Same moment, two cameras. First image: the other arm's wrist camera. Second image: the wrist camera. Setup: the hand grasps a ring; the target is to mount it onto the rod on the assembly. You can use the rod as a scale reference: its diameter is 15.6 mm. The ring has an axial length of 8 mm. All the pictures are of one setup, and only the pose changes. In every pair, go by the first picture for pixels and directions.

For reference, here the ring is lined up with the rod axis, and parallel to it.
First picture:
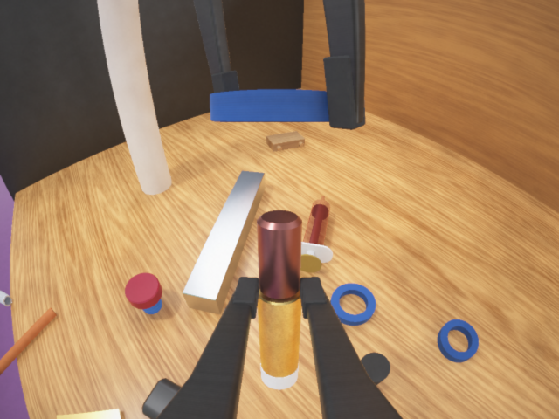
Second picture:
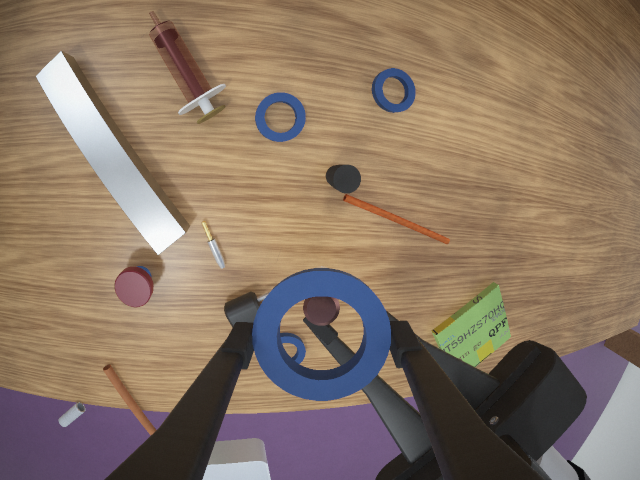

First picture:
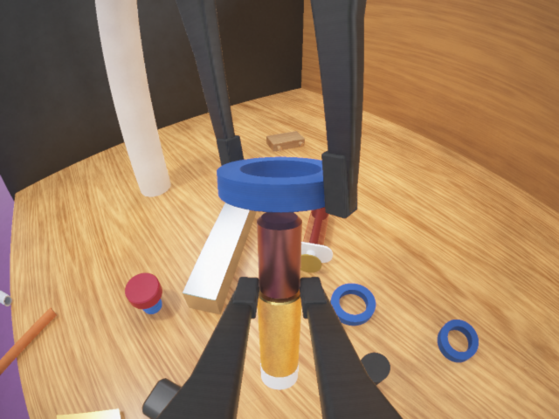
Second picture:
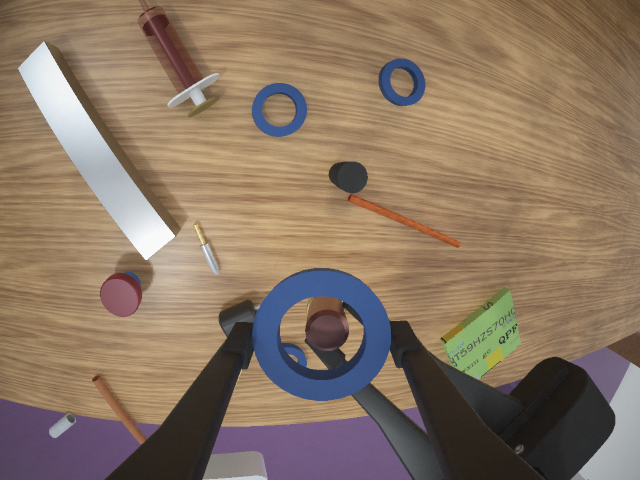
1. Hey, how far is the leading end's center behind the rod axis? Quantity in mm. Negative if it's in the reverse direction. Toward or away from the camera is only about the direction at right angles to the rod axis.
+3.2
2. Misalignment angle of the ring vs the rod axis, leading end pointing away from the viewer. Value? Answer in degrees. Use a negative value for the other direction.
0
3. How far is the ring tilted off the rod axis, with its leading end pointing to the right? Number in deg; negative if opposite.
0
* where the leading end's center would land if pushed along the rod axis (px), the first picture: x=280, y=213

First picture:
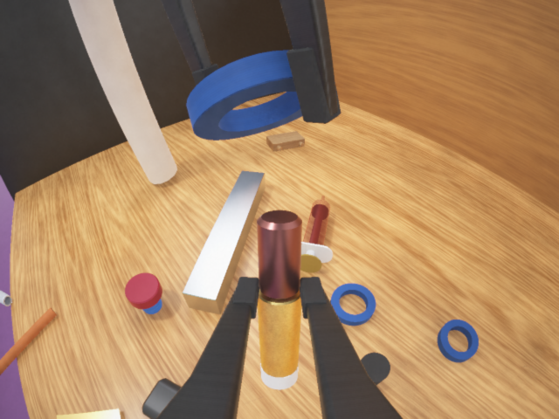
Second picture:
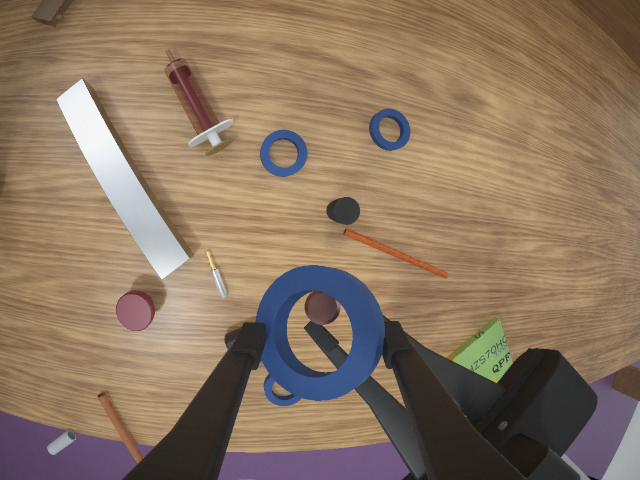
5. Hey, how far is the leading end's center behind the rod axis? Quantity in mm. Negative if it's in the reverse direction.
-4.2
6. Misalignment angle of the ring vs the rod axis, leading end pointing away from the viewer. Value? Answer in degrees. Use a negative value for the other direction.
-20
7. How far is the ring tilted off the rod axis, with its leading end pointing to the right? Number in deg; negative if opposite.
+17
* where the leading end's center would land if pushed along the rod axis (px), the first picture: x=264, y=221

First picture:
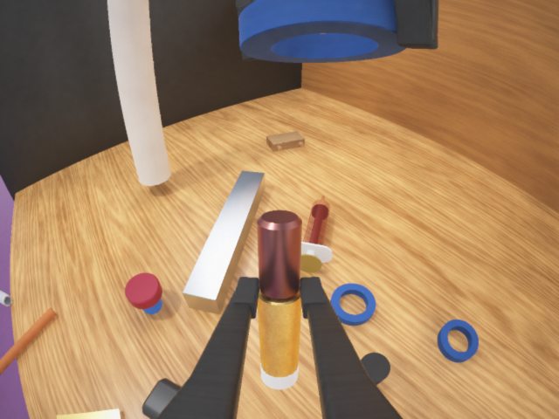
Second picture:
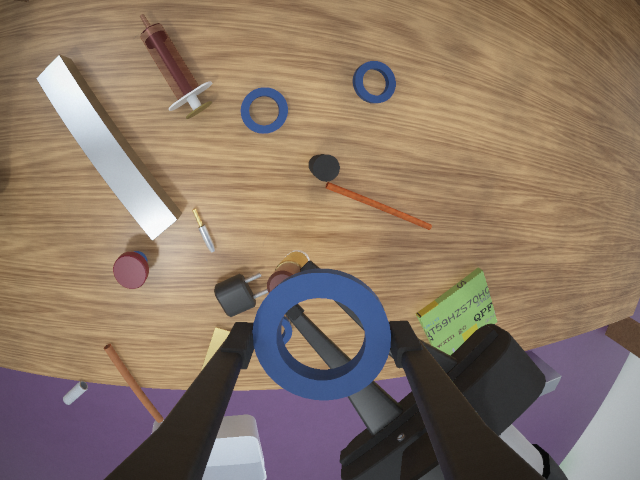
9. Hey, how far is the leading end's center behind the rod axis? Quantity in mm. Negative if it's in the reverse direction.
-15.6
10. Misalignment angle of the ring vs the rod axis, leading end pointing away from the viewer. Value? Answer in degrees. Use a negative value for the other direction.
-3
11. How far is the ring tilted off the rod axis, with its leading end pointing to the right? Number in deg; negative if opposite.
+3
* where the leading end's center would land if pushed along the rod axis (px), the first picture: x=318, y=237

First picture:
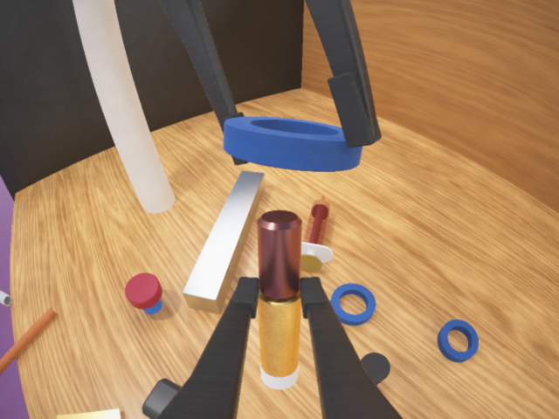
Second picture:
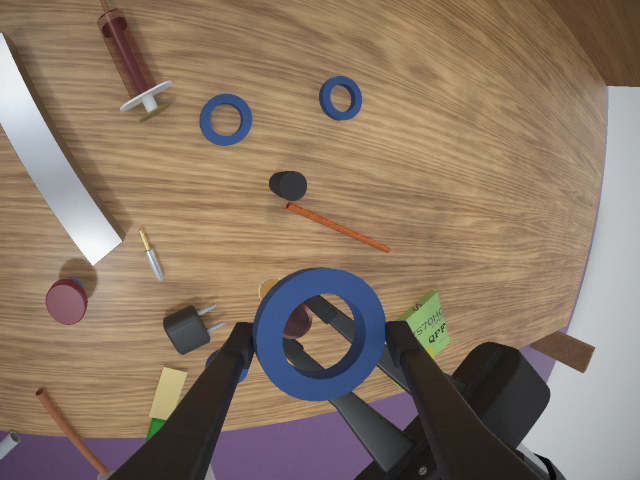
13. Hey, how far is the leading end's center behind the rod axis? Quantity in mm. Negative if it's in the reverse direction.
-1.9
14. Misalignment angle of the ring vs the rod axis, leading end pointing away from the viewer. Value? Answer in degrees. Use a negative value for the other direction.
+4
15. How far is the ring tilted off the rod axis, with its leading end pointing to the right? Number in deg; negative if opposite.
-6
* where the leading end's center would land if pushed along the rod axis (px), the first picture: x=291, y=218

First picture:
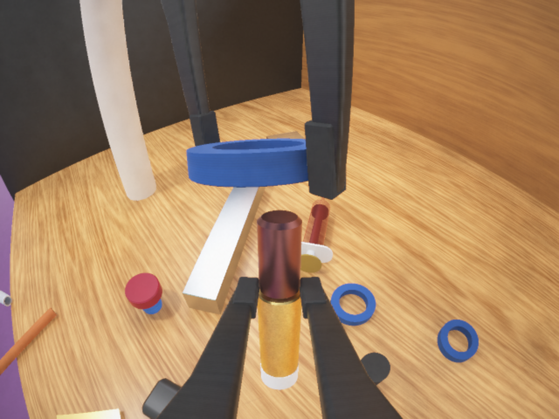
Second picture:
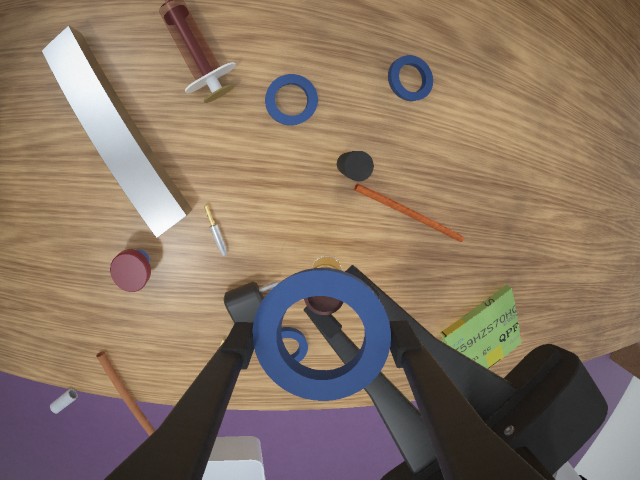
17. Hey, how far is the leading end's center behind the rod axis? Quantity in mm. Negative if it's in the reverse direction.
-6.0
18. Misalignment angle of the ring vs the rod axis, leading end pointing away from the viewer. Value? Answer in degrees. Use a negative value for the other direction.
-2
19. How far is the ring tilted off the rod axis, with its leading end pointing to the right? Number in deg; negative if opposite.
+2
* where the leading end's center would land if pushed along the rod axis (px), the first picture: x=260, y=223
